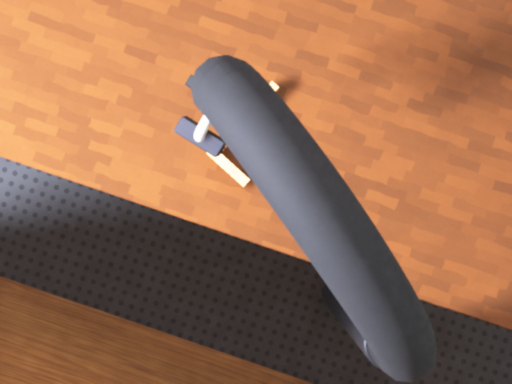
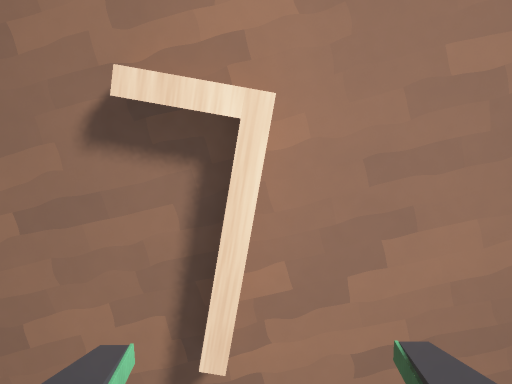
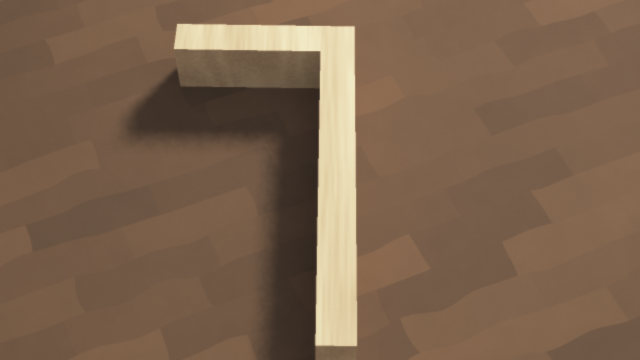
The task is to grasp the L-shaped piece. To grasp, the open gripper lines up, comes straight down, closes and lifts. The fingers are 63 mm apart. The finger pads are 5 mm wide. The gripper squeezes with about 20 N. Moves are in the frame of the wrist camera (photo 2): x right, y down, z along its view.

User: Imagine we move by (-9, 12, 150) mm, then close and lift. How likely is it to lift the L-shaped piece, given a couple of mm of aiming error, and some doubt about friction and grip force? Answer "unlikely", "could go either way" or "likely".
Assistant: likely
